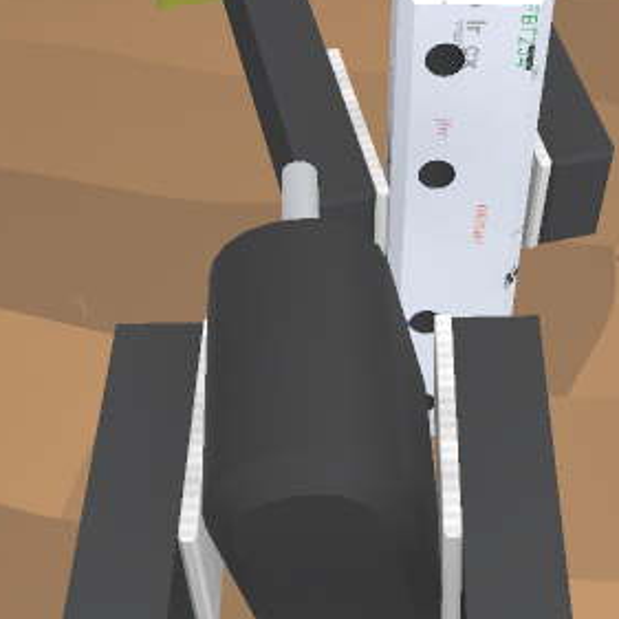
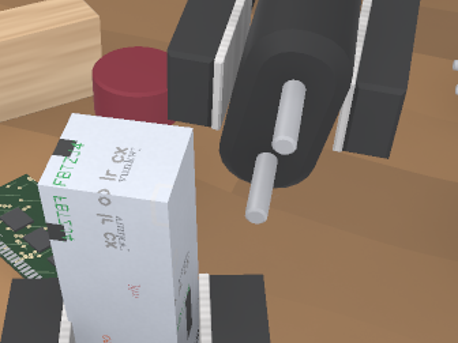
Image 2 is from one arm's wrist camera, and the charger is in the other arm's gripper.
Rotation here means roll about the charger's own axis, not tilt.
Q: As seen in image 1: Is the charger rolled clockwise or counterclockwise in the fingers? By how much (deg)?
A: Counterclockwise, 11°
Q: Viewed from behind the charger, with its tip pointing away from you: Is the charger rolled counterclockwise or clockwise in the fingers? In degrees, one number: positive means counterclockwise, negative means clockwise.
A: 11
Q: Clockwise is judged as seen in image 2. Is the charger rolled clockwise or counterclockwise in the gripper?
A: Clockwise
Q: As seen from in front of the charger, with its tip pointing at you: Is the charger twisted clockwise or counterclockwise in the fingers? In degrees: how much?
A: Clockwise, 11°
